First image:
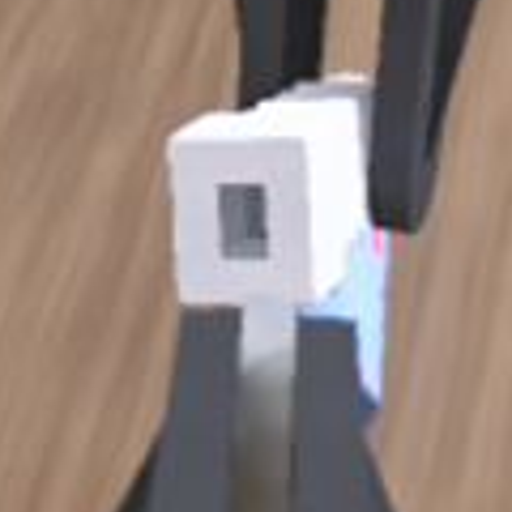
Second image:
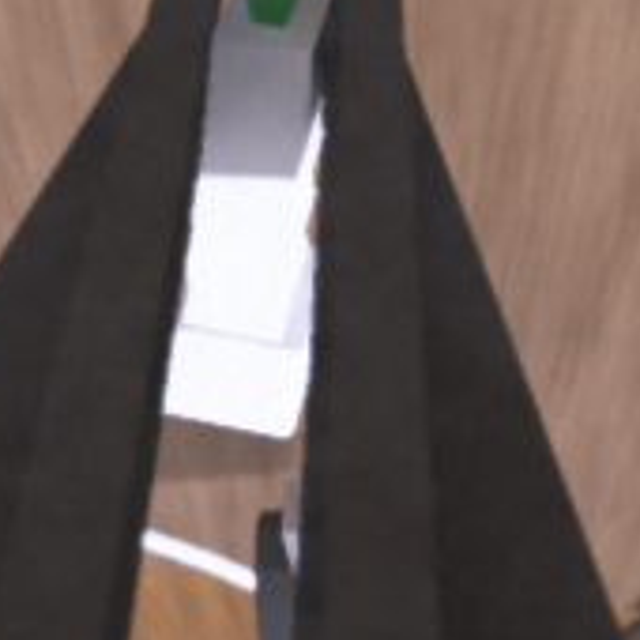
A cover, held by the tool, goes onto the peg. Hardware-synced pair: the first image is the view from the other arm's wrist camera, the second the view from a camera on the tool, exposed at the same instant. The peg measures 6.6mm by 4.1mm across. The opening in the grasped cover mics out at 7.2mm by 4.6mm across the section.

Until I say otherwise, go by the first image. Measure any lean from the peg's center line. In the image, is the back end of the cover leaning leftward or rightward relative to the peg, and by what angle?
Rightward, 15°
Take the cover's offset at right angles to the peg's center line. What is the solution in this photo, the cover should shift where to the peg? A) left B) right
B
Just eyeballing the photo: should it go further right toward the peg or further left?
It should go further right.
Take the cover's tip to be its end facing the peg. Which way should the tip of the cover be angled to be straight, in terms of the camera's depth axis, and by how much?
Away from the camera, 10°
